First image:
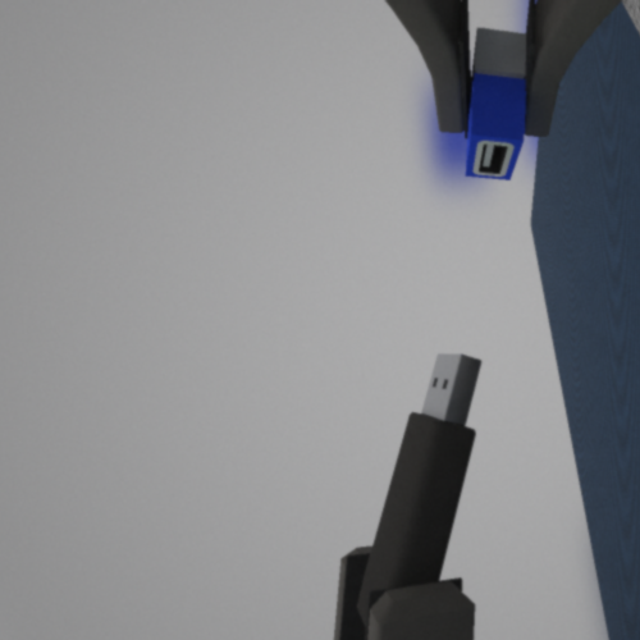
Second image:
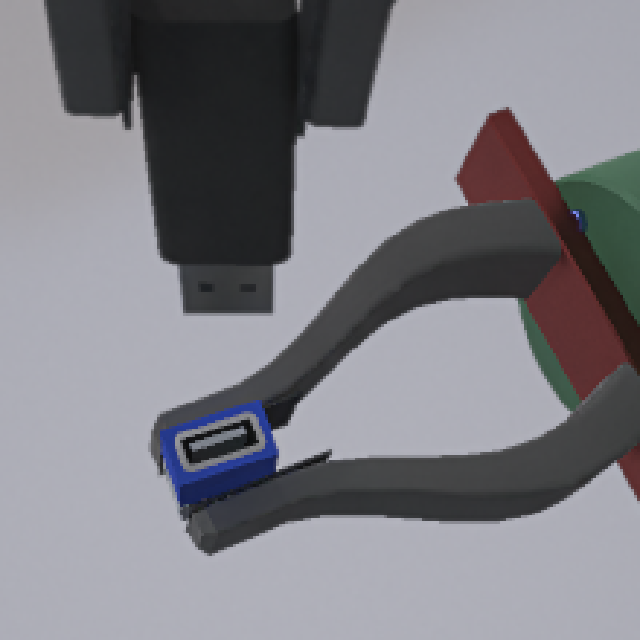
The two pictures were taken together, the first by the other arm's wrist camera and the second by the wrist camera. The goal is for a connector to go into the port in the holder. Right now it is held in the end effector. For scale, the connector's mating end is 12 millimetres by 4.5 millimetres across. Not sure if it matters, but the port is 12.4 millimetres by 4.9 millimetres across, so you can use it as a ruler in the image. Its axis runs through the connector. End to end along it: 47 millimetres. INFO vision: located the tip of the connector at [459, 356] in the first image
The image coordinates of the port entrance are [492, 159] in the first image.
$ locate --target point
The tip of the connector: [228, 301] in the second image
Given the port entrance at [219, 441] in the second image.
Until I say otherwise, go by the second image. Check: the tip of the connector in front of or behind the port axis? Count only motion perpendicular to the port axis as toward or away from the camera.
Behind

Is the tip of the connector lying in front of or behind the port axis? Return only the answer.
Behind

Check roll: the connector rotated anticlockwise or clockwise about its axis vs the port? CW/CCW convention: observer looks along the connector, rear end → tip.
Clockwise

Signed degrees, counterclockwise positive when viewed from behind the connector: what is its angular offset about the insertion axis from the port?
-21

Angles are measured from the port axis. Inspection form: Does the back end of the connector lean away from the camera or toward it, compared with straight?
The back end leans 11° away from the camera.

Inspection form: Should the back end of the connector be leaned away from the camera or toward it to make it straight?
The back end should be leaned 11° toward the camera.

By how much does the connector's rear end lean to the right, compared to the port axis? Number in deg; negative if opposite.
-4

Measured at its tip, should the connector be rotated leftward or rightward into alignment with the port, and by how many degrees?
Leftward, 4°
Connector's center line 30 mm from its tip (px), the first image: [415, 522]
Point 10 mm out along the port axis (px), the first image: [490, 205]
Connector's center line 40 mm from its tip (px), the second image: [216, 50]
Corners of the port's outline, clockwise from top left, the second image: [180, 440], [249, 417], [259, 443], [189, 466]
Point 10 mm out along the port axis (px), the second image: [221, 421]
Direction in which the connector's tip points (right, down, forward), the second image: [-0.01, 0.44, 0.90]
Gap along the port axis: 41.3 mm
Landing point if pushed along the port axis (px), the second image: [222, 412]
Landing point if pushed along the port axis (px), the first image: [470, 152]
